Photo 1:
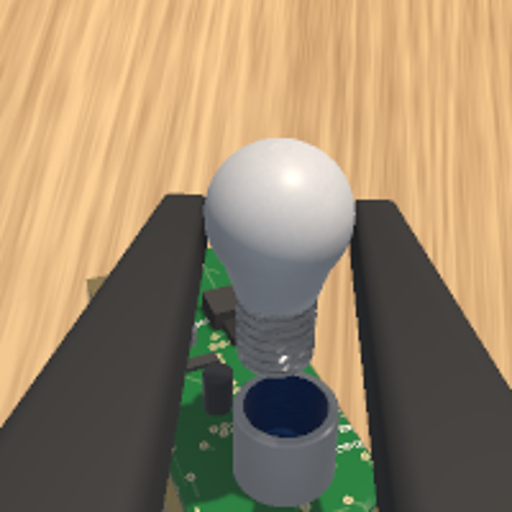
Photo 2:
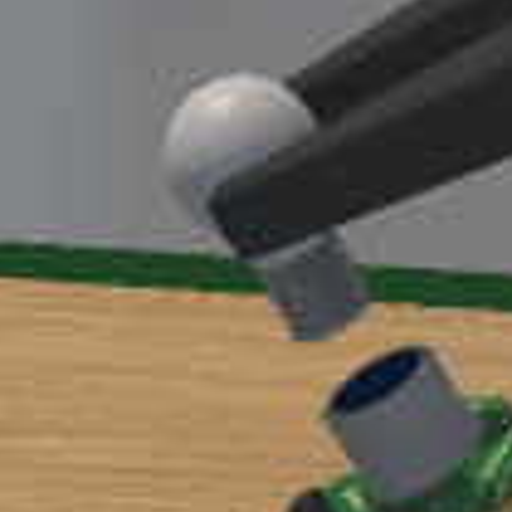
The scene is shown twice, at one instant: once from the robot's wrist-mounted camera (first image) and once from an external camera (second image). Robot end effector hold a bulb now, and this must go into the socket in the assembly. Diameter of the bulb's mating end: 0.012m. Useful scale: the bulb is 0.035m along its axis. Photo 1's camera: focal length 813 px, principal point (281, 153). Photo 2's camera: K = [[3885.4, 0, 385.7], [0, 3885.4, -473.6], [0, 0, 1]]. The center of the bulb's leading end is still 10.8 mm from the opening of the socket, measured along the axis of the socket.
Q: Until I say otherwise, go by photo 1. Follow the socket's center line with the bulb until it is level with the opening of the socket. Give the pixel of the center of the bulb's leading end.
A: (273, 404)
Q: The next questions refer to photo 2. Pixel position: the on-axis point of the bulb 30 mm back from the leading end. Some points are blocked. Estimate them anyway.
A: (225, 123)
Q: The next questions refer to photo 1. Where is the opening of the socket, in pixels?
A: (286, 405)
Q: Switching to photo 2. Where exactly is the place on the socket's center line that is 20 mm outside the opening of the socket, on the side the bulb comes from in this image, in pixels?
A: (298, 255)
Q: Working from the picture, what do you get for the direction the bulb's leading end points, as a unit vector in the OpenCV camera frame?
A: [0.46, 0.87, 0.16]
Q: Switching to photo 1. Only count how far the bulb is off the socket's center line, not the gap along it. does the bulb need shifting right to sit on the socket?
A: yes
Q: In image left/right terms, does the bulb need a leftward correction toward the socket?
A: No
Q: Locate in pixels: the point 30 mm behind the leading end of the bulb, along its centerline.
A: (280, 181)
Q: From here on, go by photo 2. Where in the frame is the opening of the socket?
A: (376, 381)
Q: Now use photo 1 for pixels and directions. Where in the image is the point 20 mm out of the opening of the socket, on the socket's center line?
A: (290, 302)
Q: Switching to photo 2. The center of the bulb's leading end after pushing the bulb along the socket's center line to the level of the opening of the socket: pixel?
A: (375, 387)
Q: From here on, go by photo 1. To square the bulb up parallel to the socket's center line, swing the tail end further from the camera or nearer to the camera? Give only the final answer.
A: further
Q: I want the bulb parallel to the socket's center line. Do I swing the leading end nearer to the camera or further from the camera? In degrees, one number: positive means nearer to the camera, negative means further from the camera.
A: 3
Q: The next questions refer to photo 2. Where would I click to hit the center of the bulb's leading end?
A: (333, 319)
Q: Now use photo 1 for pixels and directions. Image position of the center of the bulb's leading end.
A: (275, 351)
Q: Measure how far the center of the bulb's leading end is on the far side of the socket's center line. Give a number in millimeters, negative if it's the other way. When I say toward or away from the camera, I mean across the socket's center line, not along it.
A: 0
